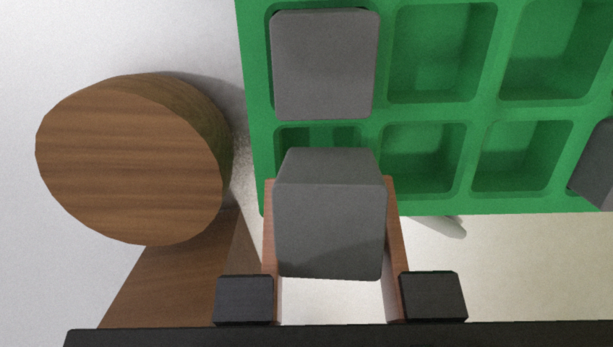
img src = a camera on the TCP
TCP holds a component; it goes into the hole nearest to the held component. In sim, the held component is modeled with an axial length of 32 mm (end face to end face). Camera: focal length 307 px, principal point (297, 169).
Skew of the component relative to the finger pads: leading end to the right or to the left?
right
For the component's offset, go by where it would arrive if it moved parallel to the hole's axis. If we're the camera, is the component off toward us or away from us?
away from us
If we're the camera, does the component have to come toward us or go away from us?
toward us
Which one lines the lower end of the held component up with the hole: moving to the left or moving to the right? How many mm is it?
2.1 mm left
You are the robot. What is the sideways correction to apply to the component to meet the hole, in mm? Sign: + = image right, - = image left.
-2.1 mm
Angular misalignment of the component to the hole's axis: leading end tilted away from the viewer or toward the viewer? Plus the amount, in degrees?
9° away
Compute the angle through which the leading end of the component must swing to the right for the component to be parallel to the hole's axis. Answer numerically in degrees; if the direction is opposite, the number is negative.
-4
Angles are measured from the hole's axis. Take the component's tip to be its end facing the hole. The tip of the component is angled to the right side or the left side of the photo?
It is angled to the right side.
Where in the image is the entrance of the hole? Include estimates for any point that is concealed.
(320, 166)
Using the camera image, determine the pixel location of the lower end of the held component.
(328, 185)
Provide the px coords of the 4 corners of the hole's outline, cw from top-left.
(277, 129), (363, 127), (357, 198), (282, 199)
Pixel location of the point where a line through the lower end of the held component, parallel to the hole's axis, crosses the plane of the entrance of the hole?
(326, 172)
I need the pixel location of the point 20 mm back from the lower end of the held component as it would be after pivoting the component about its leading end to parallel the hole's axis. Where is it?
(334, 221)
